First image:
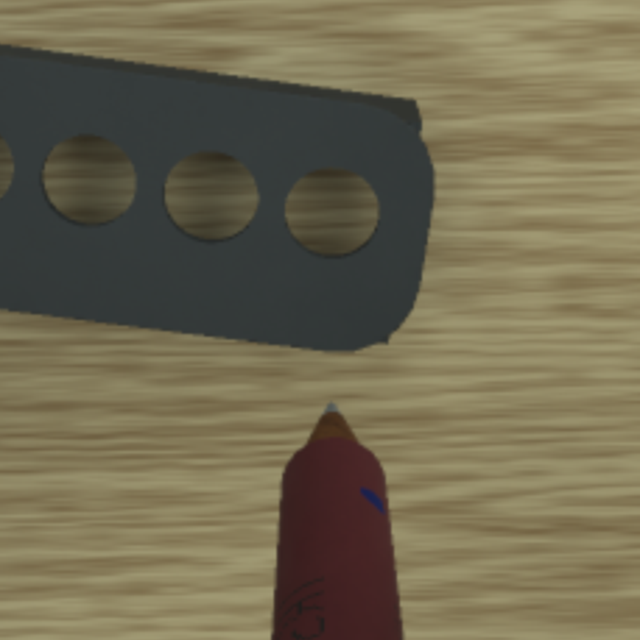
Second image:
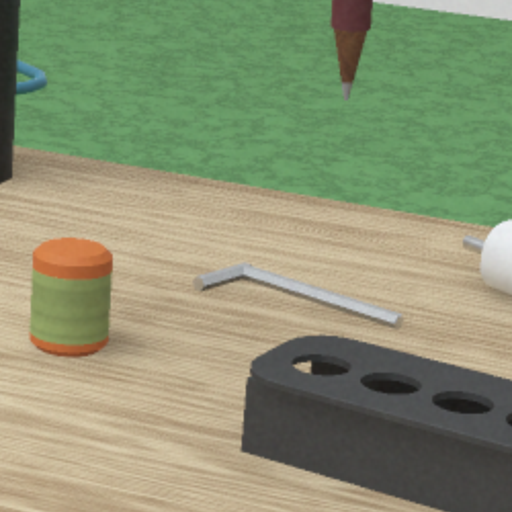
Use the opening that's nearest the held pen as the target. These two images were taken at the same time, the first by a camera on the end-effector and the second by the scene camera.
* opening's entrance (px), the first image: (332,213)
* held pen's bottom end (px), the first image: (331,406)
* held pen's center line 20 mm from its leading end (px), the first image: (334,499)
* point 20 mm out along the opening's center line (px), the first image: (330,252)
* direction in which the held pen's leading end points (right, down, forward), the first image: [-0.02, -0.19, 0.98]
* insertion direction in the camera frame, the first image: [0.00, -0.21, 0.98]
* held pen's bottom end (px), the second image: (346,100)
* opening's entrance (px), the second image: (321,364)
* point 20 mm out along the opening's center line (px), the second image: (328,288)
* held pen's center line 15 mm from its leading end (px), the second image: (350,37)
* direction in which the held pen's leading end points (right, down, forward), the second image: [-0.04, 0.94, 0.33]
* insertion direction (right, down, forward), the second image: [-0.06, 0.94, 0.33]
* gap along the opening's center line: 66.7 mm
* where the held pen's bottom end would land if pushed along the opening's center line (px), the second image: (321,362)
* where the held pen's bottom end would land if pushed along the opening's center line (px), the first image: (336,225)

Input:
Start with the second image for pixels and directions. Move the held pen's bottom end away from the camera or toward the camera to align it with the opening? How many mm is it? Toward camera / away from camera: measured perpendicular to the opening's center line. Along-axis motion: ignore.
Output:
toward, 2.0 mm

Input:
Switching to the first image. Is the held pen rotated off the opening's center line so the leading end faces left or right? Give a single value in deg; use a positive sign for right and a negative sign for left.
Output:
-1

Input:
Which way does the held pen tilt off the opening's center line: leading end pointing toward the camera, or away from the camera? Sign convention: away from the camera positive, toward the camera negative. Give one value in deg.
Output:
+1

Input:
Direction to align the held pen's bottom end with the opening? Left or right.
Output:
left

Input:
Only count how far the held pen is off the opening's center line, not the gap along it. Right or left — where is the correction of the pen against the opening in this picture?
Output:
Left
